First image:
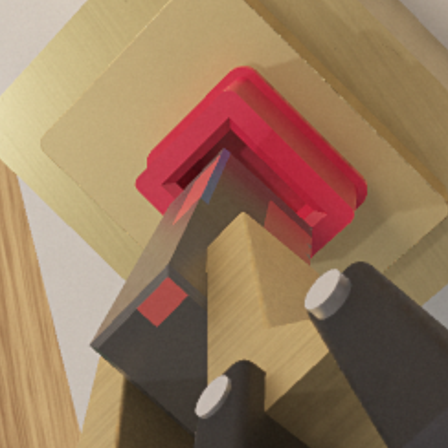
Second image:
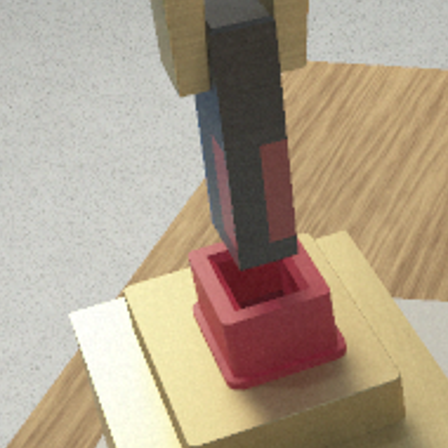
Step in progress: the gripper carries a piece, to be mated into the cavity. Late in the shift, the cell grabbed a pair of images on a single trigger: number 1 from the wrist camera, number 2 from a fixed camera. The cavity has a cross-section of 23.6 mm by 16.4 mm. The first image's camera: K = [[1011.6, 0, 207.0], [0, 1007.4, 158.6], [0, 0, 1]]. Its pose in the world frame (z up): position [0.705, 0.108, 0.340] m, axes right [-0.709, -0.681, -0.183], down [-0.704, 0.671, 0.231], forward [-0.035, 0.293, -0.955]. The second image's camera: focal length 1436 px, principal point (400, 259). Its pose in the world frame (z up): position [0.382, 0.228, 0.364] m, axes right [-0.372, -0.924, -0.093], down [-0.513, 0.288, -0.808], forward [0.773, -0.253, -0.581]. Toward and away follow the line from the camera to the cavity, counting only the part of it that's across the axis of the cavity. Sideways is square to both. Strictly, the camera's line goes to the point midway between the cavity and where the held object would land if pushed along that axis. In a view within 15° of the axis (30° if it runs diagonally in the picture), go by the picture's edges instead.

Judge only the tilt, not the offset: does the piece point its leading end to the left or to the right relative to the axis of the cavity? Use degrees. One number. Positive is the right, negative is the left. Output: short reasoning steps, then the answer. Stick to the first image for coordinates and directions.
Leading end at (241, 214)
50 mm back along its center line: (210, 313)
If it were straight, that would be at (189, 312)
The difference has a component of 18.9 px to the right
At about 6.91 px/mm, that's 18.9 / 6.91 = 2.7 mm
Its back end leans asin(2.7 / 50) = 3° that way, so its leading end points to the left
Answer: -3
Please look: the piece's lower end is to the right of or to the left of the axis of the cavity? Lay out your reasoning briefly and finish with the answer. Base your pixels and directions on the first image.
Leading end at (241, 214), cavity at (242, 199)
Gap along the axis ≈ 10.2 mm
Pushed straight in, it lands at (248, 200)
Its miss has a component of 6.0 px to the right
Scale that way ≈ 4.95 px/mm
Offset = 6.0 / 4.95 = 1.2 mm
Answer: Right
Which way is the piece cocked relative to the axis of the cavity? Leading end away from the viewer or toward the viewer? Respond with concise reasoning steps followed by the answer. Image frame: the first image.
Leading end at (241, 214)
50 mm back along its center line: (210, 313)
If it were straight, that would be at (189, 312)
The difference has a component of 9.4 px toward the viewer
At about 6.31 px/mm, that's 9.4 / 6.31 = 1.5 mm
Its back end leans asin(1.5 / 50) = 2° that way, so its leading end points away from the viewer
Answer: Away
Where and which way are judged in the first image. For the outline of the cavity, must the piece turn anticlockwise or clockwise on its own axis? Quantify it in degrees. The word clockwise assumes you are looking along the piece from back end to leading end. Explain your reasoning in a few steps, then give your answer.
Across its leading end, its midline runs from (201, 178) to (280, 250)
Matched to the cavity, that would run from (202, 177) to (279, 252)
So it's rolled about 2° anticlockwise
Answer: 2° clockwise
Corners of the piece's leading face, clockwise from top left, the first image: (225, 153), (305, 226), (256, 274), (177, 203)
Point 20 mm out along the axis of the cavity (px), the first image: (226, 228)
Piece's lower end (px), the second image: (255, 241)
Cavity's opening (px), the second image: (257, 271)
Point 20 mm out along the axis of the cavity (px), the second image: (245, 208)
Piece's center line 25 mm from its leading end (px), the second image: (245, 160)
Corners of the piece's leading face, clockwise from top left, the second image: (217, 227), (266, 213), (293, 256), (242, 270)
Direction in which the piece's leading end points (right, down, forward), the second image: [0.04, 0.80, 0.60]
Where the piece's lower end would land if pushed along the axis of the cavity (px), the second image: (260, 273)
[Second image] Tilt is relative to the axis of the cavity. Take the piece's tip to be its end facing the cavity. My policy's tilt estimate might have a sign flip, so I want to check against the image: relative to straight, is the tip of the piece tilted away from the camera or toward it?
The tip is tilted away from the camera.
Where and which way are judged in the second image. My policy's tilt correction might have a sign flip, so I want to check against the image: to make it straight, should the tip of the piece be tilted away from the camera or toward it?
The tip should be tilted toward the camera.
